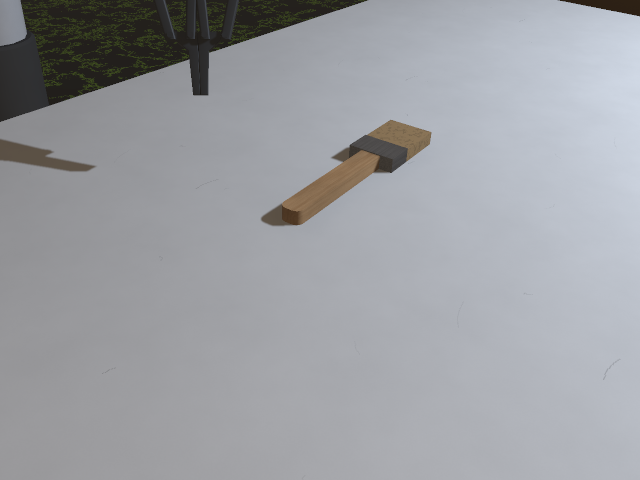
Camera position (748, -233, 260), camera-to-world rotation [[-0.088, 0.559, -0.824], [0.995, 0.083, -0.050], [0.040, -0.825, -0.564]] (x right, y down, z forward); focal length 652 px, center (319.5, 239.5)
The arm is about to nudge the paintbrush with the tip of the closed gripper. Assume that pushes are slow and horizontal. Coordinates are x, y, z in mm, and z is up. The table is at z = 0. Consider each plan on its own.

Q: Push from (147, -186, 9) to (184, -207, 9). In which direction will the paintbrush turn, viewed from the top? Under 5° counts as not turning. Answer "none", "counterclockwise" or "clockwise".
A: none

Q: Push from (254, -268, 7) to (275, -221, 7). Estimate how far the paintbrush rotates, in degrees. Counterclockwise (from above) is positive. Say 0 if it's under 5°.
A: 22

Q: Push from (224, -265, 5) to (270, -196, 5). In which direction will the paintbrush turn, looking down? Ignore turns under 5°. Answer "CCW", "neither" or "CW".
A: CW

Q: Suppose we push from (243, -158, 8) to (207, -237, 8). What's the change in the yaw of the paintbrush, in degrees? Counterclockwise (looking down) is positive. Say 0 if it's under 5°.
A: 34

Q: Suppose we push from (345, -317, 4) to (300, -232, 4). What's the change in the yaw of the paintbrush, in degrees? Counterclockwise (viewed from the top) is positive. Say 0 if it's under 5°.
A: 22

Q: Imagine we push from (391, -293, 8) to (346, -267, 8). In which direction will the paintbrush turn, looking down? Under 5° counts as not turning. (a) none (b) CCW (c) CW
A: a

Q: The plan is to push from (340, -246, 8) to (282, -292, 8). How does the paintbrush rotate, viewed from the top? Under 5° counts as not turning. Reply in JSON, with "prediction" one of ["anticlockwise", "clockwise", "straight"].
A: {"prediction": "clockwise"}

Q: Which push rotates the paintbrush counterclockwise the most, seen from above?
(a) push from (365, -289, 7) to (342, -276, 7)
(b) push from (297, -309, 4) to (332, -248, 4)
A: (b)

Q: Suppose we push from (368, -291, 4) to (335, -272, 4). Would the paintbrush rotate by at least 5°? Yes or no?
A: No
